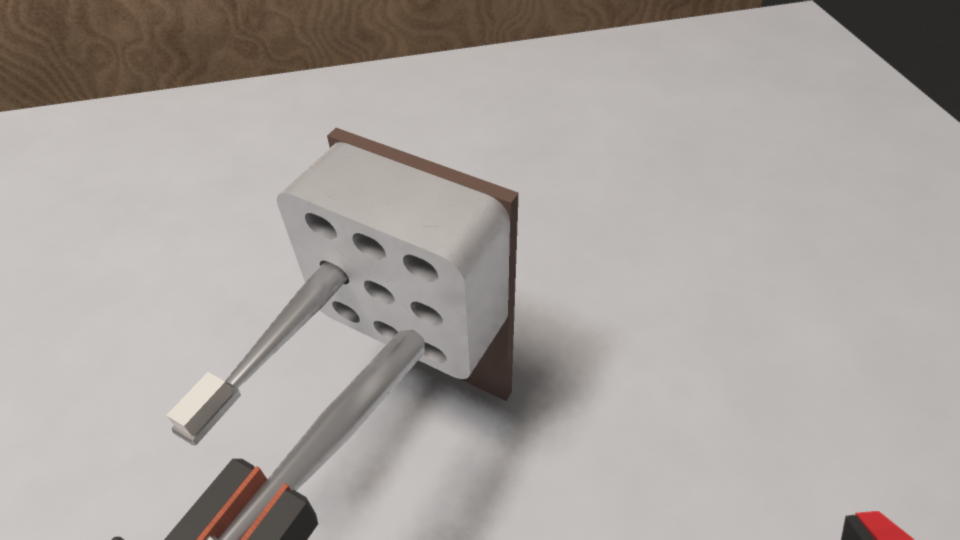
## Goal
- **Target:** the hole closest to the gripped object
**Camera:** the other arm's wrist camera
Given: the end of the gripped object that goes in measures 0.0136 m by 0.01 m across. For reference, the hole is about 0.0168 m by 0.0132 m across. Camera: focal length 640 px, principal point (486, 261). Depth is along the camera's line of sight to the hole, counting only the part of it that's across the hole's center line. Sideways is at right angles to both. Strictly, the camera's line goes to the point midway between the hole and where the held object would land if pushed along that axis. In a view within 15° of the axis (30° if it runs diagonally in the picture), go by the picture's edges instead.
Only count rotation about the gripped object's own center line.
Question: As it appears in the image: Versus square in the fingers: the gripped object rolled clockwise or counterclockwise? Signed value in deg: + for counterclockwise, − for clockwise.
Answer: -25
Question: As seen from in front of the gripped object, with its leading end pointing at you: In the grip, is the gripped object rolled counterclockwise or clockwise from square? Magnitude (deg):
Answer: counterclockwise, 25 degrees
